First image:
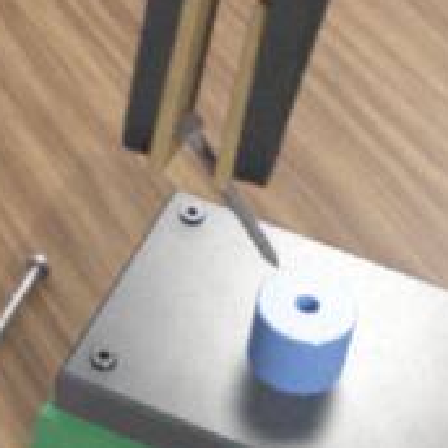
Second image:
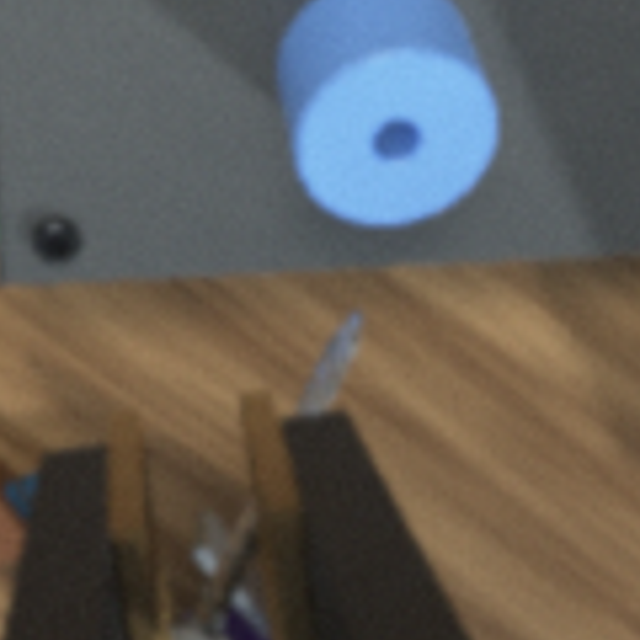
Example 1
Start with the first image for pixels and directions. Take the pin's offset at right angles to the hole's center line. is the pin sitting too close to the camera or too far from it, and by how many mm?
too close to the camera, 5.9 mm
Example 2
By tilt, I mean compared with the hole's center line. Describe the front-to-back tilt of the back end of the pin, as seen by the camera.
Leaning toward the camera
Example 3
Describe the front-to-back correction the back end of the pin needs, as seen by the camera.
Leaning away from the camera
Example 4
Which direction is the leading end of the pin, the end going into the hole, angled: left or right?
right
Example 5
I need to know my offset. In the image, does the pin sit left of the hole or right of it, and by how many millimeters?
Left of it, 5.2 mm
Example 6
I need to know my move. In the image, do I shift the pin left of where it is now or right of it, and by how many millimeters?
Right of it, 5.2 mm
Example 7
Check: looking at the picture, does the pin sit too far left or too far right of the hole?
Too far left
